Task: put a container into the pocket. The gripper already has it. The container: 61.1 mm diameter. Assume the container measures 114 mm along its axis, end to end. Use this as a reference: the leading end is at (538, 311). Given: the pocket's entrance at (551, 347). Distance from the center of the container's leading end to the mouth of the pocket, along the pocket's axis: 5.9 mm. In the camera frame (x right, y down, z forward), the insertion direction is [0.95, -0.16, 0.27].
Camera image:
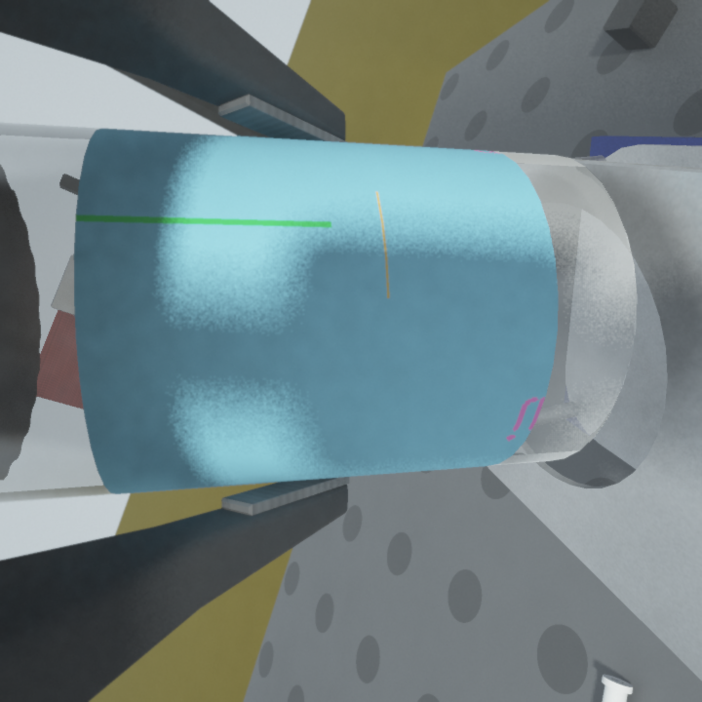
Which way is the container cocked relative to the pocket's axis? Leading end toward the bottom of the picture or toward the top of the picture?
down

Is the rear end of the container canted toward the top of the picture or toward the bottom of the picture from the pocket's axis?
up

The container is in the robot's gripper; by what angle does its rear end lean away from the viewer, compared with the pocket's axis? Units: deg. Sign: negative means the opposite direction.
2.6

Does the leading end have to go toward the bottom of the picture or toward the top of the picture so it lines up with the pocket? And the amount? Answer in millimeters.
down, 8.2 mm

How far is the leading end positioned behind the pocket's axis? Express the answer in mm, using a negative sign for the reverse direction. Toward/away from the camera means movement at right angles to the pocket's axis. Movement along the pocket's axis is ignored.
-6.6

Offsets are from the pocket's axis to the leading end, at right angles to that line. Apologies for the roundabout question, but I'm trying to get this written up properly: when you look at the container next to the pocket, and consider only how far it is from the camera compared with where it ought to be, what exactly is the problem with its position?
It's too close to the camera

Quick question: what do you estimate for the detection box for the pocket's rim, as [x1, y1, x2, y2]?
[478, 202, 666, 488]

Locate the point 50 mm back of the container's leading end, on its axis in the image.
(299, 313)

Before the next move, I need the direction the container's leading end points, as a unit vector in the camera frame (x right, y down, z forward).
[0.97, -0.02, 0.22]

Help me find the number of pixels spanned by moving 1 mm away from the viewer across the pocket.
2.8

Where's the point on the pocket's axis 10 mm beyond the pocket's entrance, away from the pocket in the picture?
(511, 355)

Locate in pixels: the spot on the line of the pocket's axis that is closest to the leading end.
(528, 352)

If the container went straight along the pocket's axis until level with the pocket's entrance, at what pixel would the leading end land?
(562, 306)
